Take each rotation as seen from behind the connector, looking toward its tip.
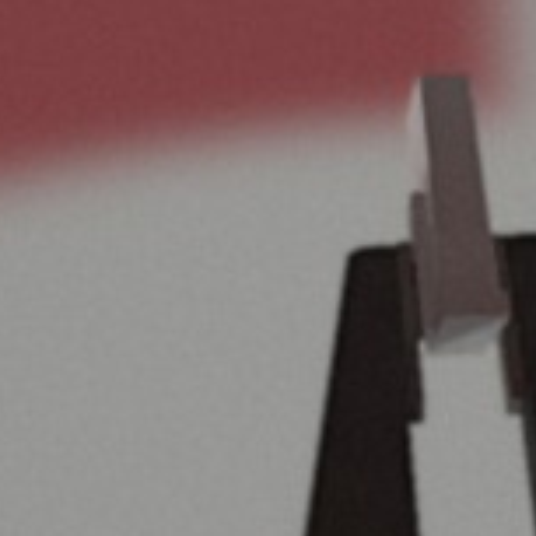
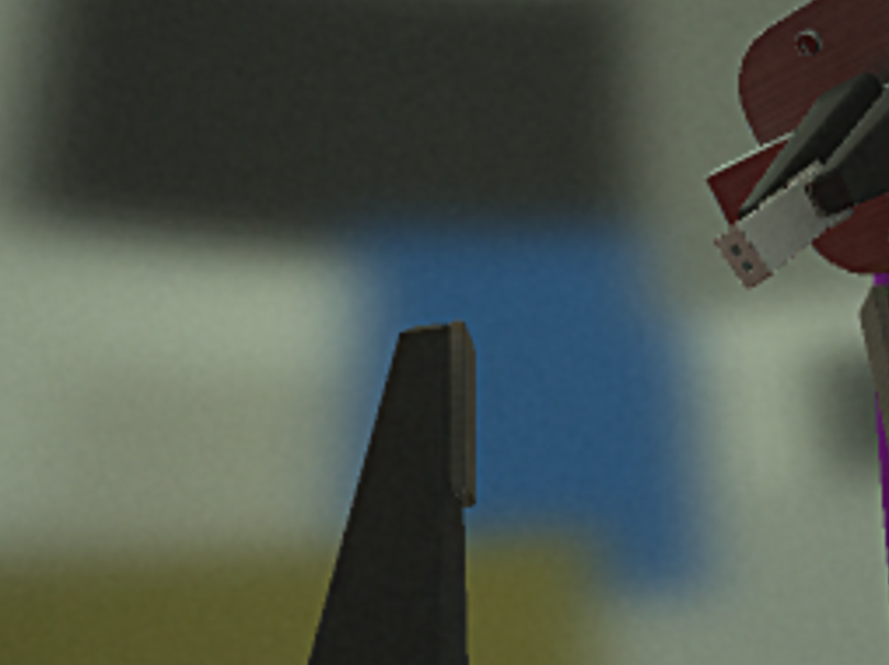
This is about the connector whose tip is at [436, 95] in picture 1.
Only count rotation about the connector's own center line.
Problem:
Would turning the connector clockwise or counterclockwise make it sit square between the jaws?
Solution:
Counterclockwise
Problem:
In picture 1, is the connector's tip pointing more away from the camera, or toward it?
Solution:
Away
